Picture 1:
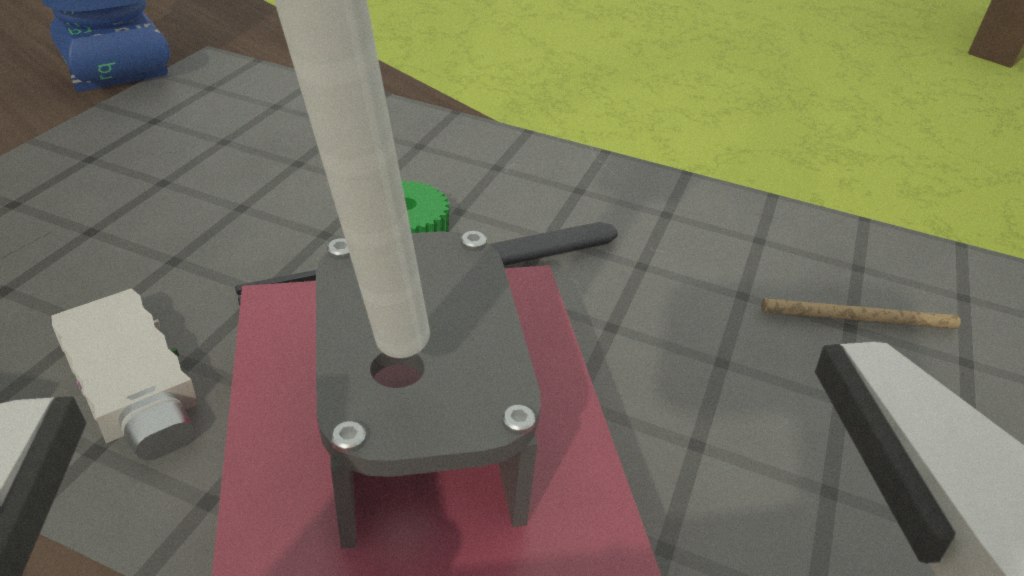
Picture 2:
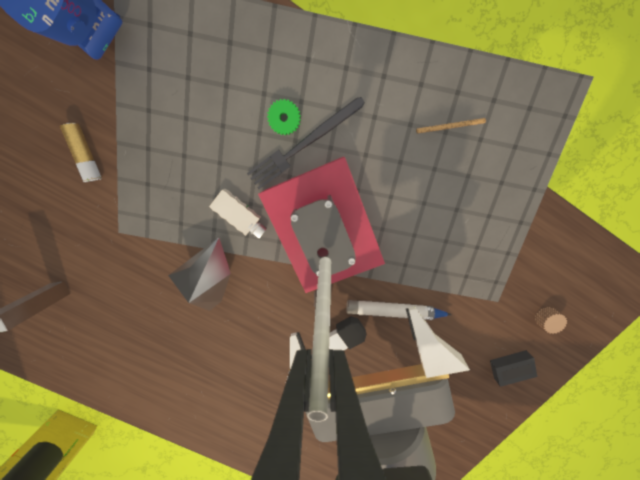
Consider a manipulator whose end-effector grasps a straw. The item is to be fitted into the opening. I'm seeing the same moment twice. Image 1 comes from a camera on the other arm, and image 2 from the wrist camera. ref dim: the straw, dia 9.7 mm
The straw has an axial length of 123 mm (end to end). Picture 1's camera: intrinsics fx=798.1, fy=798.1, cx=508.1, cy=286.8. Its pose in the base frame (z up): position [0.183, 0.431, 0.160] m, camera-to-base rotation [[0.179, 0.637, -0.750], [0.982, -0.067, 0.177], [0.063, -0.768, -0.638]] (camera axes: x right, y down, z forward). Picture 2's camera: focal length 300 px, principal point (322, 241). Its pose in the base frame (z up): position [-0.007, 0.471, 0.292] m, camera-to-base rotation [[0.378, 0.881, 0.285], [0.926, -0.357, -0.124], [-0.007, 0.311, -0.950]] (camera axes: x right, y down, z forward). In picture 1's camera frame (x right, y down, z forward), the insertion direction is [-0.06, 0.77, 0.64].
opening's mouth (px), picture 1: (397, 368)
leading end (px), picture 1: (402, 334)
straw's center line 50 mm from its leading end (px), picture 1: (350, 121)
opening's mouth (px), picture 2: (322, 253)
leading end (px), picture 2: (325, 261)
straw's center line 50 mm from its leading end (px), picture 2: (323, 305)
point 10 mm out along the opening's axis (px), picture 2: (322, 257)
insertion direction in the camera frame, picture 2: [0.01, -0.31, 0.95]
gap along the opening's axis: 12.2 mm
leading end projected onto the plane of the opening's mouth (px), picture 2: (325, 256)
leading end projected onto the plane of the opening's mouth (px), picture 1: (403, 381)
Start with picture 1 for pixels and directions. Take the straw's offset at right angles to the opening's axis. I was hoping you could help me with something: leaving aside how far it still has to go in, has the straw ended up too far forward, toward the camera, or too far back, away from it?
forward
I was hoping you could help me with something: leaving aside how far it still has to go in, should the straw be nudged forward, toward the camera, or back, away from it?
back
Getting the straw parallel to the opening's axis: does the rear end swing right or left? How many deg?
right, 7°
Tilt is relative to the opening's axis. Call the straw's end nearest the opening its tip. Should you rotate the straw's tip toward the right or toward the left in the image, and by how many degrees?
Toward the left, 7°
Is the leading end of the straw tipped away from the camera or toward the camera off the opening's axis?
away
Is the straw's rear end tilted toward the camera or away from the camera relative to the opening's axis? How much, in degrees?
toward, 14°
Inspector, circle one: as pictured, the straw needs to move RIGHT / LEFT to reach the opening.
Left
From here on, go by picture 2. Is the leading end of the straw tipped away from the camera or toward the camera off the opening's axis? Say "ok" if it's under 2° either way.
toward
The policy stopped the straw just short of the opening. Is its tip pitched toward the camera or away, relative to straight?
Its tip is pitched toward the camera.
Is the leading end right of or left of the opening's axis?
right
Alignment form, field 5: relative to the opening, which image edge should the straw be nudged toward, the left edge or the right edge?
Left edge
